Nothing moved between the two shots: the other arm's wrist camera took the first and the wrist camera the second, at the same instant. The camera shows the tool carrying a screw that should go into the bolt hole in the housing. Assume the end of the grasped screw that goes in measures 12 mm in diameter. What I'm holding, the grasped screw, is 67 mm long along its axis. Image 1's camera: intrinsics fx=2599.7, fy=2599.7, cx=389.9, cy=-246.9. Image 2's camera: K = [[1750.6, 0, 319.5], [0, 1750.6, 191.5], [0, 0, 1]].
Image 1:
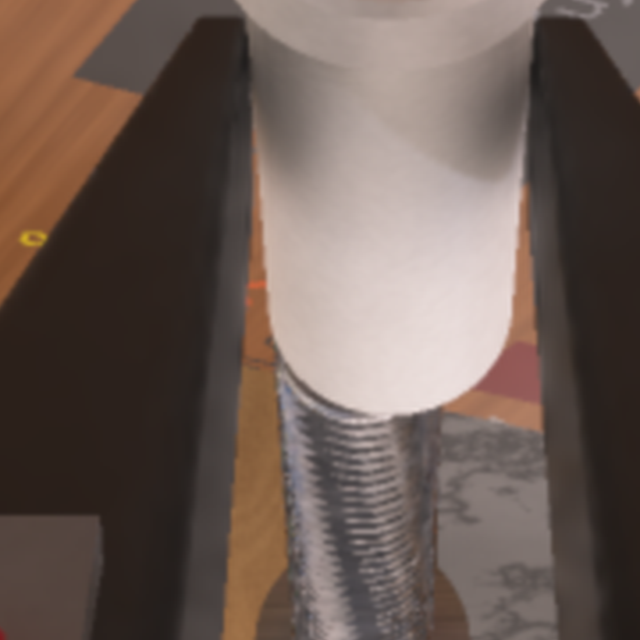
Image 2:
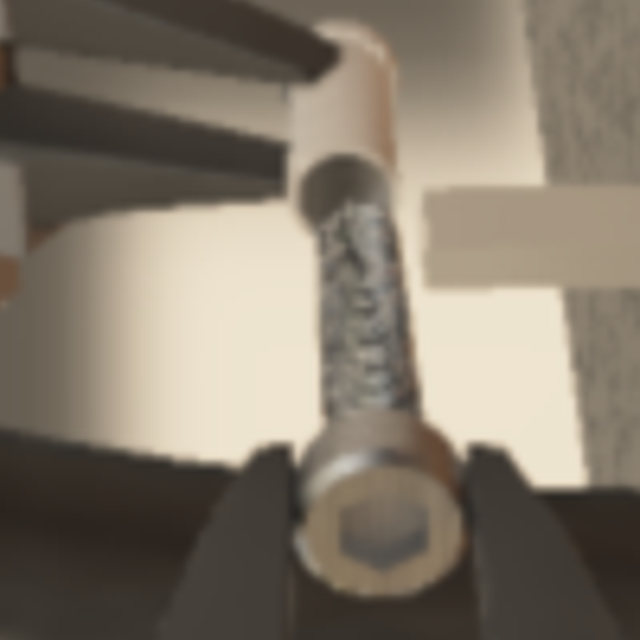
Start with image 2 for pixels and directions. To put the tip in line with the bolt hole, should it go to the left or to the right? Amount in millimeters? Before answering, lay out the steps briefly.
Tip at (357, 237), bolt hole at (344, 196)
Gap along the axis ≈ 8.7 mm
Pushed straight in, it lands at (356, 210)
Its miss has a component of 11.6 px to the right
Scale that way ≈ 7.04 px/mm
Offset = 11.6 / 7.04 = 1.6 mm
=> left, 1.6 mm
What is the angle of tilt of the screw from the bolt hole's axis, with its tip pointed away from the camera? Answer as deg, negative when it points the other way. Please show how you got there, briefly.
If it were straight, the screw would be seen about 27° from end-on
It's seen about 27° from end-on
Its tail end leans 27 - 27 = 0°
=> 0
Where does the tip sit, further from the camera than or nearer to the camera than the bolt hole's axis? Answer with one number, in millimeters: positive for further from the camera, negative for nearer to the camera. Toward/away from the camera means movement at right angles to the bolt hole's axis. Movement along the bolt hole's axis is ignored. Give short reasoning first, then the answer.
Image 2: tip at (357, 237), bolt hole at (344, 196)
Image 1: tip at (359, 339), bolt hole at (390, 301)
Let g be the gap along the axis, d the offset away from image 2's camera, and s the offset to the right in image 2
s ≈ 1.6 mm
In image 2 it looks 5.7 mm out along the axis: 0.43 g + 0.9 d - 0.01 s = 5.7
In image 1 it looks 2.5 mm out along the axis: 0.47 g - 0.04 d - 0.88 s = 2.5
Solving: g = 8.5 mm, d = 2.3 mm
=> +2.3
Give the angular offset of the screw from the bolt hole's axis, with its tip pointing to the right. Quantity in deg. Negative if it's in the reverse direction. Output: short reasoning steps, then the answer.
Tip at (357, 237)
50 mm back along its center line: (375, 439)
If it were straight, that would be at (366, 438)
The difference has a component of 9.0 px to the right
At about 8.94 px/mm, that's 9.0 / 8.94 = 1.0 mm
Its tail end leans asin(1.0 / 50) = 1° that way, so its tip points to the left
=> -1
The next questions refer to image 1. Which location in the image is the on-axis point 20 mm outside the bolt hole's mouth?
(390, 434)
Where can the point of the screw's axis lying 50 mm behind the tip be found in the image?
(362, 606)
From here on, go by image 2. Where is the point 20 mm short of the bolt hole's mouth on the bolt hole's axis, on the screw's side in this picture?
(346, 261)
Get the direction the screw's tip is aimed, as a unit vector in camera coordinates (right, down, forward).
[-0.02, -0.43, 0.90]
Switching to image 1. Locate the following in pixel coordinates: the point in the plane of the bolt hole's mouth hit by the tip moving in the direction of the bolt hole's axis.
(357, 277)
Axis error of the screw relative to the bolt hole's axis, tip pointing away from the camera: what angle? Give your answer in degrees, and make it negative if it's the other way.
-1
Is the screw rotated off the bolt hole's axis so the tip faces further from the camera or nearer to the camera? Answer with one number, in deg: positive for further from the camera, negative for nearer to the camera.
-1
